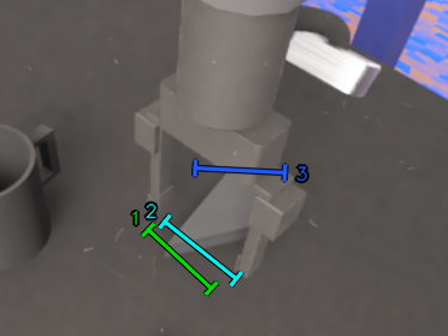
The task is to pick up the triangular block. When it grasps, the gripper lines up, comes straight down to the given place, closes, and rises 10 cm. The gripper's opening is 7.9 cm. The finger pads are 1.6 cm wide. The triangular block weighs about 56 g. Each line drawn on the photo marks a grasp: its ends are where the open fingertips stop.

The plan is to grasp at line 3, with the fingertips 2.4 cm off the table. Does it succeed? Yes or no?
No
